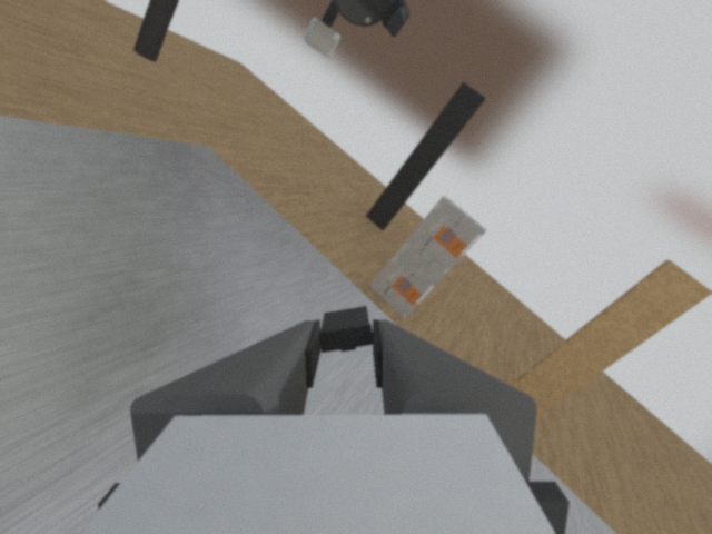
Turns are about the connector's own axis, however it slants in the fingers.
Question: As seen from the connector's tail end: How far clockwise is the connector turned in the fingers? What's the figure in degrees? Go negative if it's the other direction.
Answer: -9

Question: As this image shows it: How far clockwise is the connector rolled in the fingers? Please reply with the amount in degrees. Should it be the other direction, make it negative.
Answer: -9

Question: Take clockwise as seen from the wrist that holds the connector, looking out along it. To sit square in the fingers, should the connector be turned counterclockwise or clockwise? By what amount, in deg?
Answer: 9° clockwise

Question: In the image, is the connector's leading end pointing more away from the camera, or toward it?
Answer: away
